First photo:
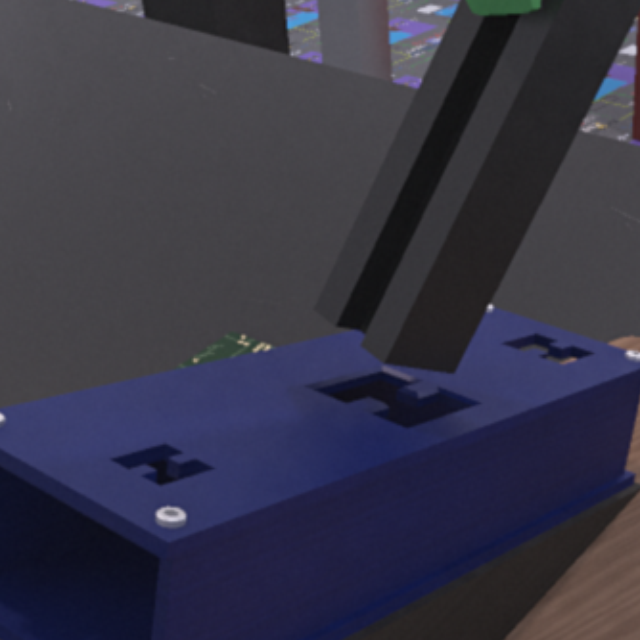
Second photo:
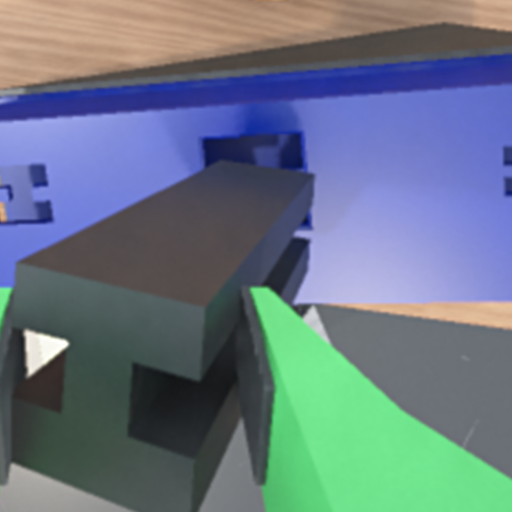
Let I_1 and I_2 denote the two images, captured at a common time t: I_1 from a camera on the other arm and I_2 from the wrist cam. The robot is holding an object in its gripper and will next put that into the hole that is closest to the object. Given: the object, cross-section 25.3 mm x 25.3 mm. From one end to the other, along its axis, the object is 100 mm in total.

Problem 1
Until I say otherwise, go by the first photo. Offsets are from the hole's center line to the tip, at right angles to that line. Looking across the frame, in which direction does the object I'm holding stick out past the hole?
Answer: To the left.
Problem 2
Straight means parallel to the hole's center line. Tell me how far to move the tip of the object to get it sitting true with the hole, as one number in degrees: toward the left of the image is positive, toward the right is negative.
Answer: -17°
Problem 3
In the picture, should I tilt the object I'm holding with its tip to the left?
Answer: No
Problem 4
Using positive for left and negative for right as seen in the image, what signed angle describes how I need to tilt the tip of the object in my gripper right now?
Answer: -17°
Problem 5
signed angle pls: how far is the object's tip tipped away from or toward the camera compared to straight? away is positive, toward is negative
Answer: -2°
